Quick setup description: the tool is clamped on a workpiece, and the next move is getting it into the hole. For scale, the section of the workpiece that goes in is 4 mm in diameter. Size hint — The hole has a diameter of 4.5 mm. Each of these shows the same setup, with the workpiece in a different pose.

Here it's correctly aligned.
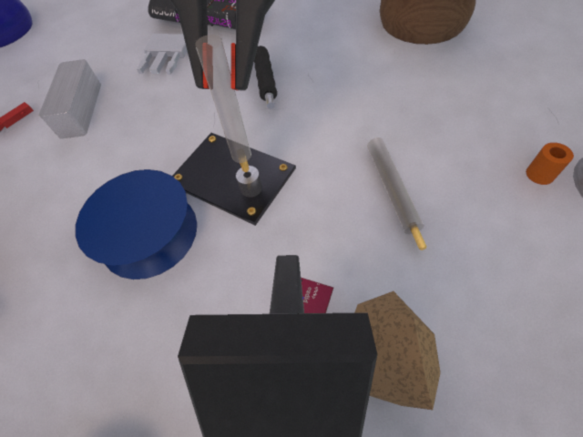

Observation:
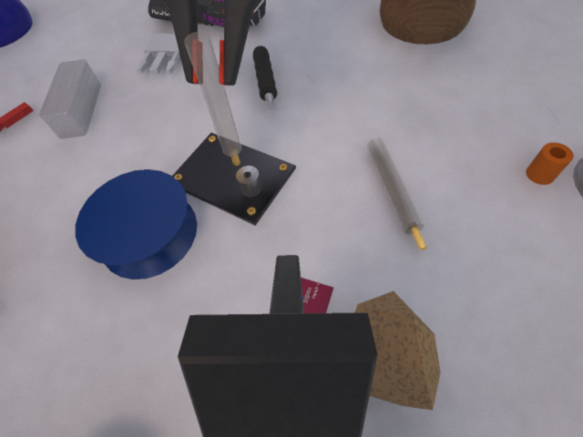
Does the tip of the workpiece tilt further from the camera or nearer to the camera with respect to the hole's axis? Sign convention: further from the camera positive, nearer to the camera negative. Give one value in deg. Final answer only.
0
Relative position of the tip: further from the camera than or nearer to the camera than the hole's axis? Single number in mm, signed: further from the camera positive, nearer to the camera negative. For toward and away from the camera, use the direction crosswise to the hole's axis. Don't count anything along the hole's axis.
8.5
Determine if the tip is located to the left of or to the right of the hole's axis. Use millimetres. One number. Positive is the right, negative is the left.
-3.8
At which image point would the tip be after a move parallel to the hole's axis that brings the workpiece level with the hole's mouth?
(237, 165)
